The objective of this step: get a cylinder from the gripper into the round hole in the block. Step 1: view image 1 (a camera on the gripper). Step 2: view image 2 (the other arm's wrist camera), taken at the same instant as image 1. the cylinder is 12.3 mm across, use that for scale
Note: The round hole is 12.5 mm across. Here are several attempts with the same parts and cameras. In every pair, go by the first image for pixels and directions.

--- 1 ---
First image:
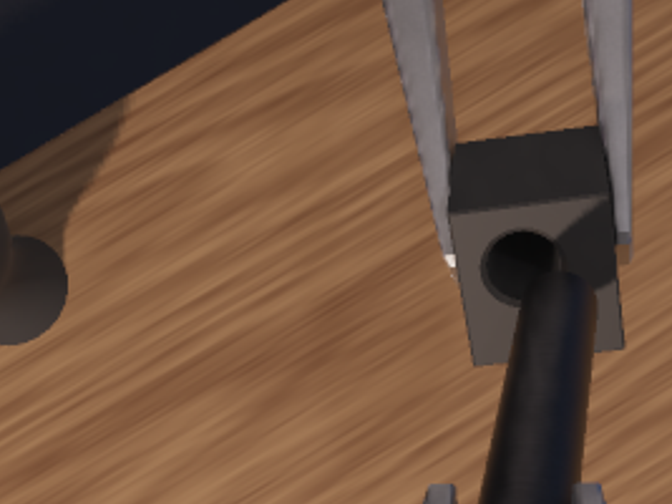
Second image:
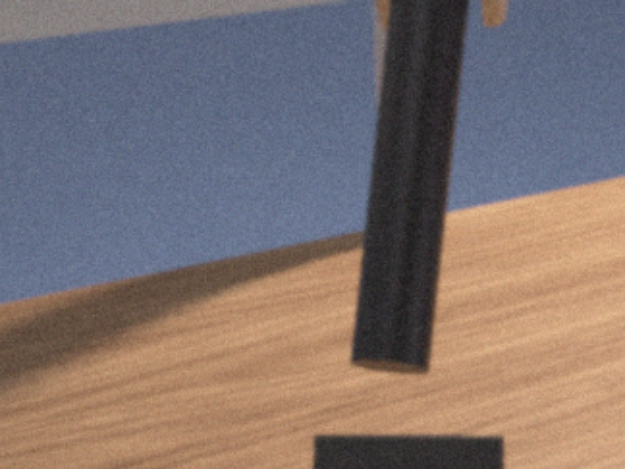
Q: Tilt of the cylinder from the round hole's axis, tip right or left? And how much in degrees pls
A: 6° right
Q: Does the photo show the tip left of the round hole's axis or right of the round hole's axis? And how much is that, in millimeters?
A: 5.6 mm right
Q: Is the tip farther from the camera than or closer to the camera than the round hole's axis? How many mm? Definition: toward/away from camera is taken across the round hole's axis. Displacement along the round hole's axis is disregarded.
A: 1.5 mm farther
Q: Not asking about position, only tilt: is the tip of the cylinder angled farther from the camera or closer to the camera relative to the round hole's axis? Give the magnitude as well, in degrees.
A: 0°
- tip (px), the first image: (559, 305)
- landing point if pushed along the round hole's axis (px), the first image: (557, 275)

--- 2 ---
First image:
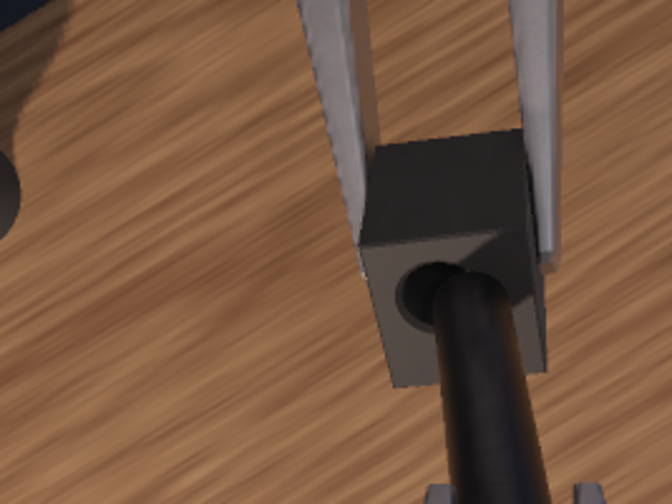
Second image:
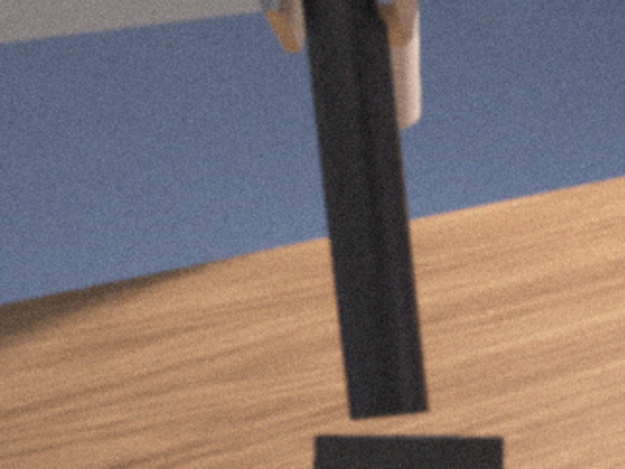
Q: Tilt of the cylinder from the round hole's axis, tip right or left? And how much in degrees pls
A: 5° left
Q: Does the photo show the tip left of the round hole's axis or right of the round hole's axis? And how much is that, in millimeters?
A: 5.1 mm right
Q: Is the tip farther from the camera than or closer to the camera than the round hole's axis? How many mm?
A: 1.3 mm closer
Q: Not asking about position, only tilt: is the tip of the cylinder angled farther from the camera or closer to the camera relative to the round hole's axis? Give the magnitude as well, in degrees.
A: 8° farther
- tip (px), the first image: (471, 306)
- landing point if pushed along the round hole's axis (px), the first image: (471, 294)

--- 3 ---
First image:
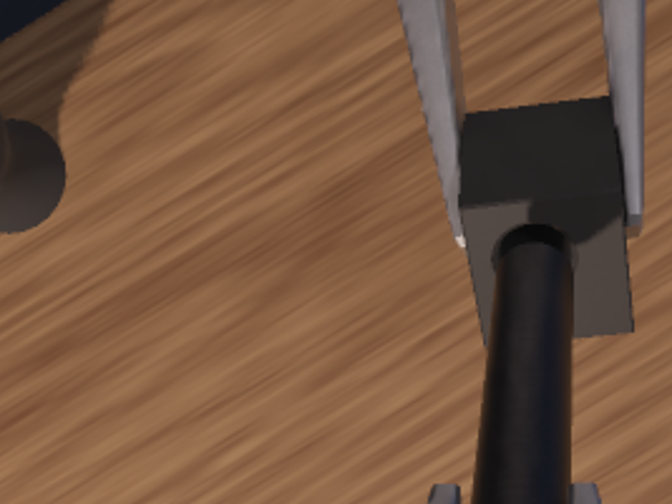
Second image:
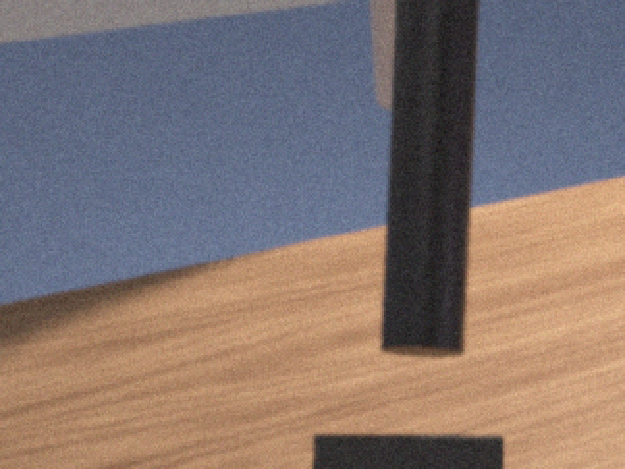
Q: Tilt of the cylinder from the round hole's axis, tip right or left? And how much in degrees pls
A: 2° right
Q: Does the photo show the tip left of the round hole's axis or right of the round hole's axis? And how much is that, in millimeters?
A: 0.1 mm left
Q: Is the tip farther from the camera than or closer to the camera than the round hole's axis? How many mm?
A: 4.7 mm closer
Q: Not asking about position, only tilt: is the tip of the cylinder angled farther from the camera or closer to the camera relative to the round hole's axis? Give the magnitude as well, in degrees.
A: 3° farther
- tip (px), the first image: (534, 277)
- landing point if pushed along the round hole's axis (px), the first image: (533, 235)

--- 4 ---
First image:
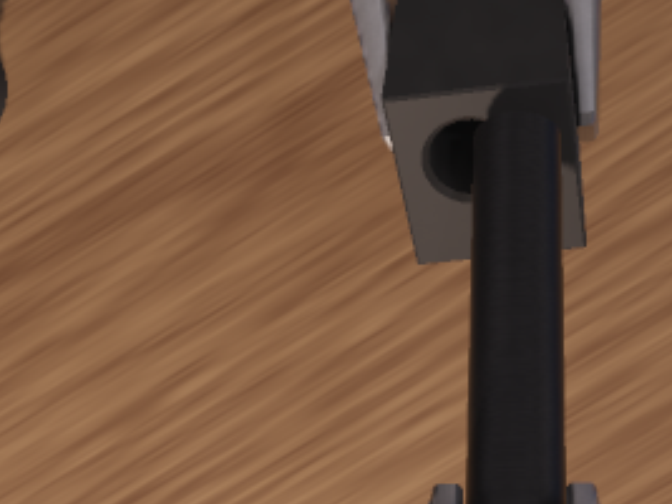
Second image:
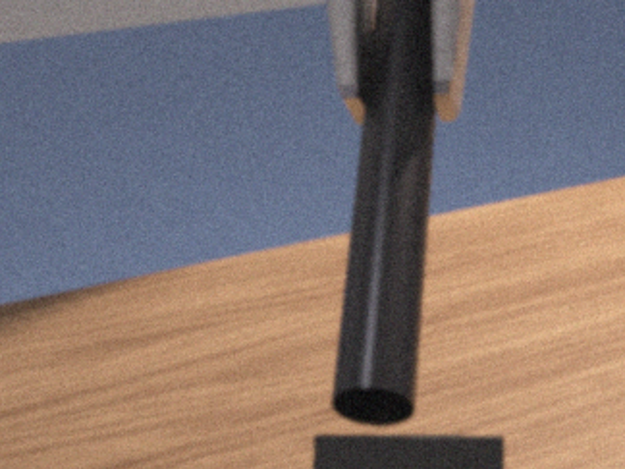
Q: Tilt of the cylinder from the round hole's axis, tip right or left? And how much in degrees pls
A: 0°
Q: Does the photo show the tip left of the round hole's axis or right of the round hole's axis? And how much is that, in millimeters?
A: 6.5 mm right
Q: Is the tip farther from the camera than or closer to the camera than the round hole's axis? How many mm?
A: 6.3 mm closer
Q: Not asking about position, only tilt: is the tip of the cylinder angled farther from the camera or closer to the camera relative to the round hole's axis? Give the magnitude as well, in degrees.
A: 22° closer
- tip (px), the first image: (517, 139)
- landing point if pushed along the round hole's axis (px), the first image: (517, 123)
